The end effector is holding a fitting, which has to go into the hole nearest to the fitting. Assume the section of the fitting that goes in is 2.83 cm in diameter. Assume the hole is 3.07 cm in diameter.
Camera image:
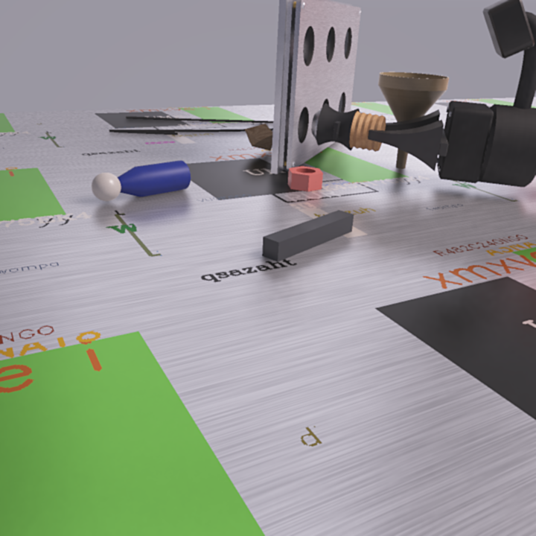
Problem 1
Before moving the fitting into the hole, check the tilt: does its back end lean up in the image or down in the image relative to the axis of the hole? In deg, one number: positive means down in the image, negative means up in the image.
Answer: 3

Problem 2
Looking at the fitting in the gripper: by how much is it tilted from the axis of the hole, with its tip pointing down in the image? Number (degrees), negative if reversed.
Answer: -3

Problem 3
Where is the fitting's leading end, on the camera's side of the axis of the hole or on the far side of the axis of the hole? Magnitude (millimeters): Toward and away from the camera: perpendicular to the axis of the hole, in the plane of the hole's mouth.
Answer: Can't tell exactly from this view: somewhere between 7.0 mm to the camera's side and 6.0 mm to the far side. I'd look again from closer, or from another side.

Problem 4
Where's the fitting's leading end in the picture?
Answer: [314, 123]

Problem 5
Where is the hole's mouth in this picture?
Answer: [303, 125]

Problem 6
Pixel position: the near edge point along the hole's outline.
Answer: [298, 124]

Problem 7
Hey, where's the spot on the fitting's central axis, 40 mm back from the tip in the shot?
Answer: [358, 130]

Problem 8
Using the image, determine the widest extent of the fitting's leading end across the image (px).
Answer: 22 px

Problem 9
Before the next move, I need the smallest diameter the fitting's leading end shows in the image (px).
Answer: 5 px

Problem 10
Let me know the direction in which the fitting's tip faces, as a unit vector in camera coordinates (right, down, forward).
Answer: [-0.93, -0.22, 0.28]

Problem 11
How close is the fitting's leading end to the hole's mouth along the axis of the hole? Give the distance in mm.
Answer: 10.5 mm

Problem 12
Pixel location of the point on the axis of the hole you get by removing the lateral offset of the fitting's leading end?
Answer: [314, 126]

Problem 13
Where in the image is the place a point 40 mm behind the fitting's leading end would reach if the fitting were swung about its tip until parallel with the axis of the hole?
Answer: [358, 128]

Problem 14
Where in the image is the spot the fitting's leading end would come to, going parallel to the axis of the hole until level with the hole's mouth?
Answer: [303, 122]
